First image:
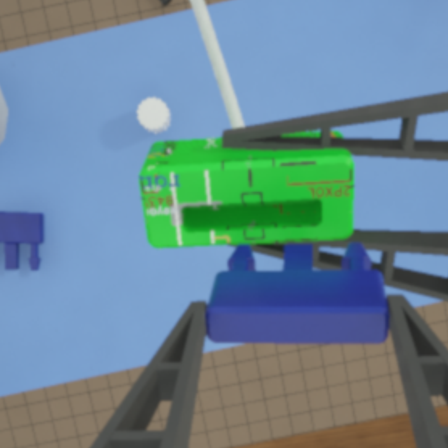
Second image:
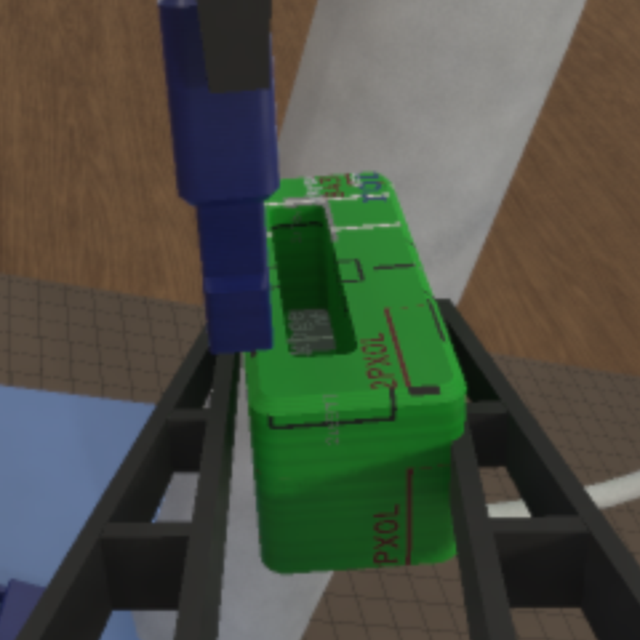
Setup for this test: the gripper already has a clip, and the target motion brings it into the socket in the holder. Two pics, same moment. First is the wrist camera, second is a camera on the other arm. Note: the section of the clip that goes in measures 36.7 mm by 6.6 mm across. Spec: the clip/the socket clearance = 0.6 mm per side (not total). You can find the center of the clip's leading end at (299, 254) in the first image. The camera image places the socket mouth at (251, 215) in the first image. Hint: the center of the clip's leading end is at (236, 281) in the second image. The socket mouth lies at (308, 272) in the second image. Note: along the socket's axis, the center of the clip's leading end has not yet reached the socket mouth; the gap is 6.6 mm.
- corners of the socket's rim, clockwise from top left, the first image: (180, 206), (322, 198), (322, 225), (183, 233)
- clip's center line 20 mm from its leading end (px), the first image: (297, 291)
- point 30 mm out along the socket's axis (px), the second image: (299, 41)
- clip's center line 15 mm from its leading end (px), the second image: (226, 157)
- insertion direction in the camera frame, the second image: [0.08, 0.84, 0.53]
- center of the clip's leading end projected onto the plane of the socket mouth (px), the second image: (240, 330)
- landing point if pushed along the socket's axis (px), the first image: (297, 244)

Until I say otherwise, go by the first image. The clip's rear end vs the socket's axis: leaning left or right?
left

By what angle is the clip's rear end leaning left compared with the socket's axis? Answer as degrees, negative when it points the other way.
+4

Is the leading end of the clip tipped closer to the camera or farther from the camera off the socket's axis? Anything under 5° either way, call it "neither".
neither

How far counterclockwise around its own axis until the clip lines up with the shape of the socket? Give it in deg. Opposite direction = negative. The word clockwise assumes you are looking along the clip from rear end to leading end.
0

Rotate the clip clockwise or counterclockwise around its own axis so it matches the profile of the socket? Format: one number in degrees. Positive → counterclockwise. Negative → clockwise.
0

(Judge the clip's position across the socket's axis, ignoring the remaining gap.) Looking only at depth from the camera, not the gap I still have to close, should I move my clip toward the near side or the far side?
Toward the near side.

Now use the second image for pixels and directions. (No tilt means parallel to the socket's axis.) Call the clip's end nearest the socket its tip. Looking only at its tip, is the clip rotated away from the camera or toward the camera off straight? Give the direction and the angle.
Toward the camera, 4°
